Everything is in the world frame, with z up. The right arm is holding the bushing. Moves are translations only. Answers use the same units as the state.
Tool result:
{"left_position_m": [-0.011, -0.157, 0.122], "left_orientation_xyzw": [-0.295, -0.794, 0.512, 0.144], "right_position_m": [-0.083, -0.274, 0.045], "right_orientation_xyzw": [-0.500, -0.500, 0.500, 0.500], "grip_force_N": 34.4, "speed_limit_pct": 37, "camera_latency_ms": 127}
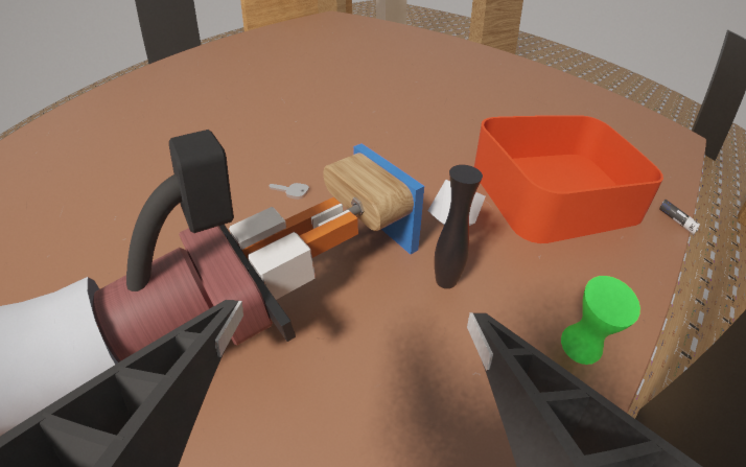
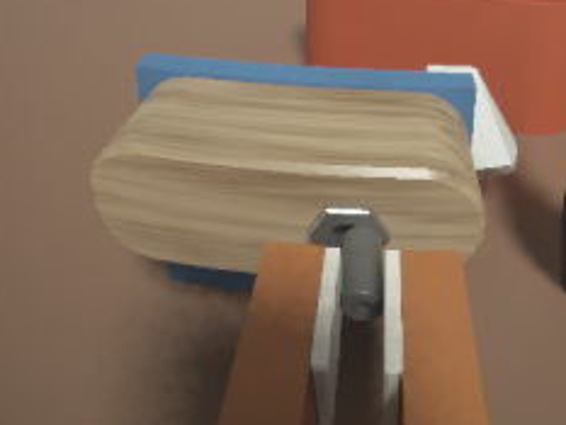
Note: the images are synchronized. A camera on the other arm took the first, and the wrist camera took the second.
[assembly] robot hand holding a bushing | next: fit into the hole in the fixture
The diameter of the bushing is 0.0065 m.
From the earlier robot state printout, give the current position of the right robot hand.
[-0.083, -0.274, 0.045]
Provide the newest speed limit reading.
37%
